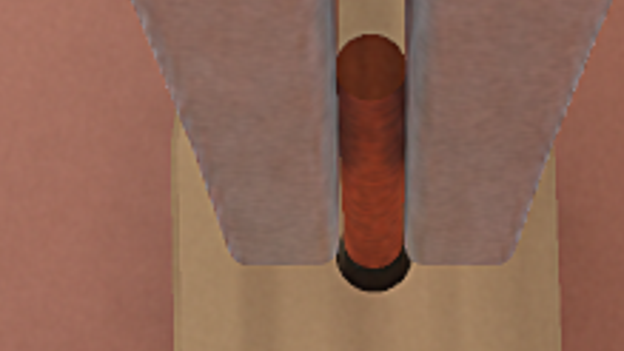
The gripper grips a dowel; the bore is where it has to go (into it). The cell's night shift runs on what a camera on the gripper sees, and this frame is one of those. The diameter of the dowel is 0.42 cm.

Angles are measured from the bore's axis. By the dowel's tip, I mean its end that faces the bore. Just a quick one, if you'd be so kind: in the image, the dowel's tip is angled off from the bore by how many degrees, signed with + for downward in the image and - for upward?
+6°

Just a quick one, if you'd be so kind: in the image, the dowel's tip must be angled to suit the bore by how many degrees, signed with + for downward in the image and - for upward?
-6°

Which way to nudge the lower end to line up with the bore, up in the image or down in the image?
Down

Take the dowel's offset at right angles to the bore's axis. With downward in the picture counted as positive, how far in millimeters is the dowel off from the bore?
-1 mm
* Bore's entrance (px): [374, 254]
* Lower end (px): [373, 239]
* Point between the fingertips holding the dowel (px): [371, 143]
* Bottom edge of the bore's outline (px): [374, 292]
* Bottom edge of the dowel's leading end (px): [373, 267]
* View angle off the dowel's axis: 18°
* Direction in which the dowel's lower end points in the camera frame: [0.01, 0.20, 0.98]

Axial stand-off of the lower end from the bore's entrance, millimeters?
Hard to tell from nearly end-on: roughly 0 to 13 mm. A side view would help.
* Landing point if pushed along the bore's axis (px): [373, 243]
